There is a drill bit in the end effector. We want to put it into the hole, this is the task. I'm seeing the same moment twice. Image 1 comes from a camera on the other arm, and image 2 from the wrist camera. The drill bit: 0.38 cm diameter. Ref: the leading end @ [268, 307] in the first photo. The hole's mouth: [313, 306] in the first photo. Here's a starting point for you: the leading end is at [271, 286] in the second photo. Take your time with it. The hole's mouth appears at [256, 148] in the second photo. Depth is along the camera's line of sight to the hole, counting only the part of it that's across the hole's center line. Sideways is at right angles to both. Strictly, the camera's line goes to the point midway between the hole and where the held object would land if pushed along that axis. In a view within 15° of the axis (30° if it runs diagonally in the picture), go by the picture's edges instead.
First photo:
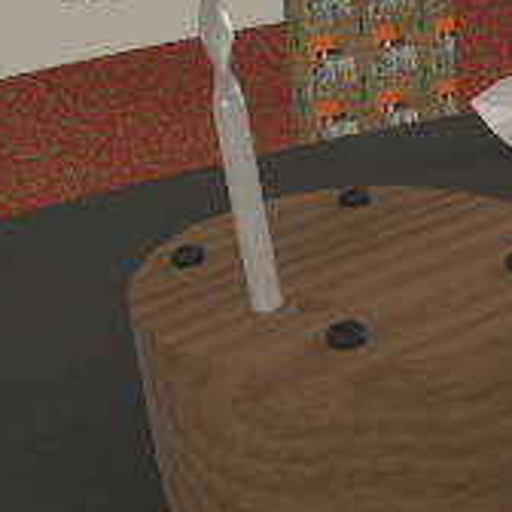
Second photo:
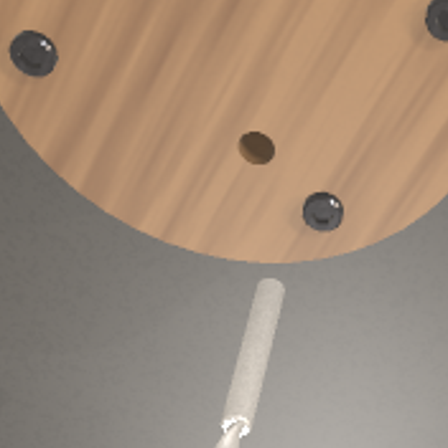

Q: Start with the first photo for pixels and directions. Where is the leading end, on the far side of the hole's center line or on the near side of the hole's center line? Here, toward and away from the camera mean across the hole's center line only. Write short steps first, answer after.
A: The first photo: leading end at [268, 307], hole at [313, 306]
The second photo: leading end at [271, 286], hole at [256, 148]
Let g be the gap along the axis, d the offset away from the first photo's camera, and s the offset to the right in the first photo
s ≈ -6.1 mm
In the first photo it looks 0.5 mm out along the axis: 0.91 g + 0.42 d + 0.01 s = 0.5
In the second photo it looks 17.6 mm out along the axis: 0.49 g - 0.61 d - 0.62 s = 17.6
Solving: g = 8.1 mm, d = -16.2 mm
Final answer: near side
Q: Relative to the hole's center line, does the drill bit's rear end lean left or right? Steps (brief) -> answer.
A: Leading end at [268, 307]
30 mm back along its center line: [225, 84]
If it were straight, that would be at [243, 77]
The difference has a component of 18.5 px left
At about 8.61 px/mm, that's 18.5 / 8.61 = 2.1 mm
Its rear end leans asin(2.1 / 30) = 4° that way, so its leading end points right
Final answer: left
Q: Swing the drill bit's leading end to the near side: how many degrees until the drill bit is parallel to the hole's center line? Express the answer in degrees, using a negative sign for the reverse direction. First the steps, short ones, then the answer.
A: Leading end at [268, 307]
30 mm back along its center line: [225, 84]
If it were straight, that would be at [243, 77]
The difference has a component of 3.6 px to the near side
At about 2.02 px/mm, that's 3.6 / 2.02 = 1.8 mm
Its rear end leans asin(1.8 / 30) = 3° that way, so its leading end points to the far side
Final answer: 3
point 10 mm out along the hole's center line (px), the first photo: [307, 241]
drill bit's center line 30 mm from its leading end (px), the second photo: [233, 436]
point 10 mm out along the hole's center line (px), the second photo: [246, 185]
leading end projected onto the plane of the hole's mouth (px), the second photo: [278, 255]
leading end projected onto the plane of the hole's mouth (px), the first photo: [274, 363]
